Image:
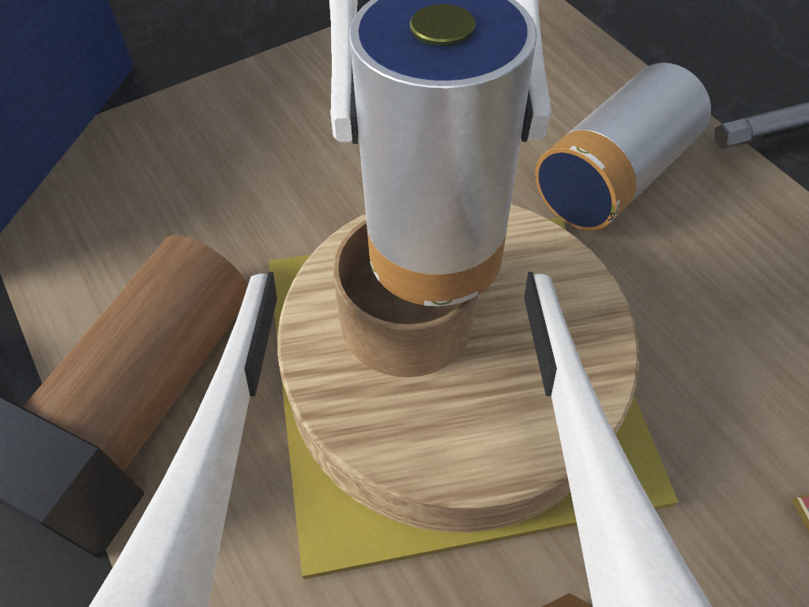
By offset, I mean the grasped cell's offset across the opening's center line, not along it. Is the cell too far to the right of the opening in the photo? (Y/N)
Y
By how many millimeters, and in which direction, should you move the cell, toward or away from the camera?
2 mm toward the camera
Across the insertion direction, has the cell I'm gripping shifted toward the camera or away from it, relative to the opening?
It has shifted away from the camera.
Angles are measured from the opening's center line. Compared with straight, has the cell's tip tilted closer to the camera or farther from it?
Closer to the camera.
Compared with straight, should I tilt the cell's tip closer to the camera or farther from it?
Farther from the camera.
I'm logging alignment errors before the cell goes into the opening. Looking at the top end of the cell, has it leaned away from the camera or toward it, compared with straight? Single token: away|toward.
away
